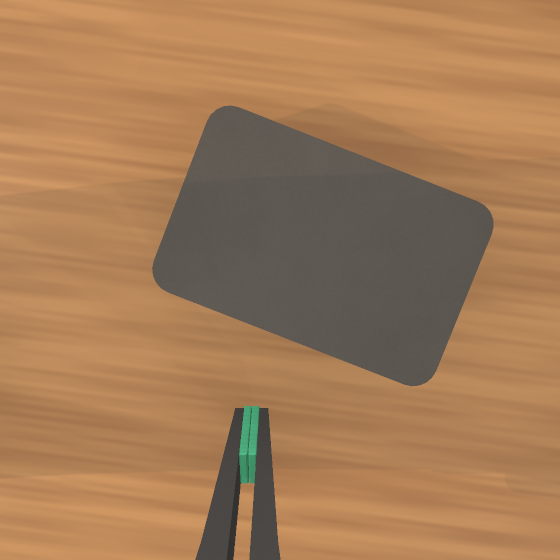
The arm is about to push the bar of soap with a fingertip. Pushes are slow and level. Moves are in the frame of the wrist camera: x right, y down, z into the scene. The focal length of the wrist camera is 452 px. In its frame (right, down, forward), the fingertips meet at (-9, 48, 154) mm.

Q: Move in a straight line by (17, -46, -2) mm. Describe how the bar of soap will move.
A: It slides along with almost no turn.
